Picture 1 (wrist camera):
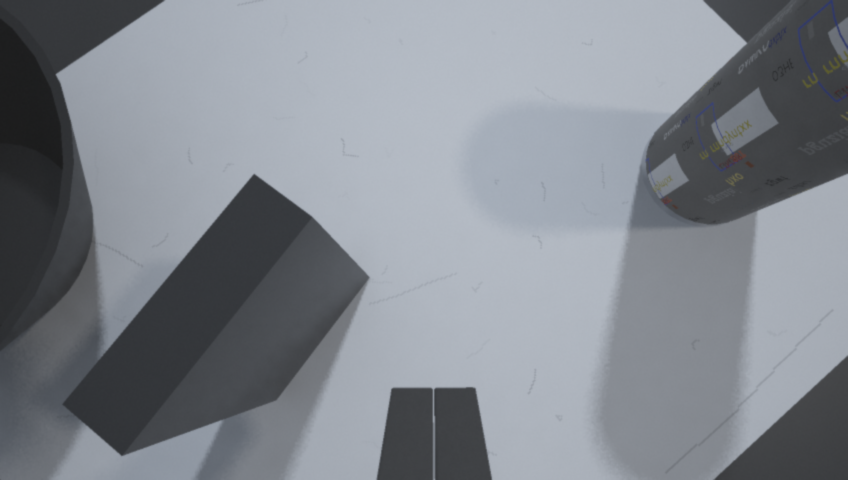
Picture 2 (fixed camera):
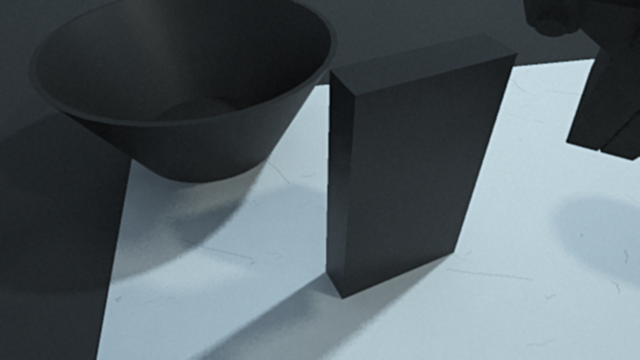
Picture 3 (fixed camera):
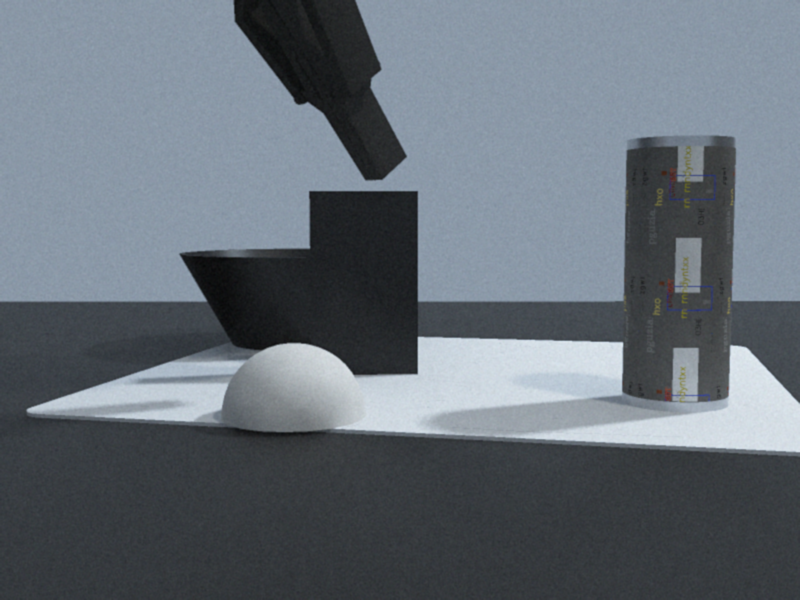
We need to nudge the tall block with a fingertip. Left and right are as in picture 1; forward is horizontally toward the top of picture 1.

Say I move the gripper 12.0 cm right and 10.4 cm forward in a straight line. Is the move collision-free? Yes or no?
No
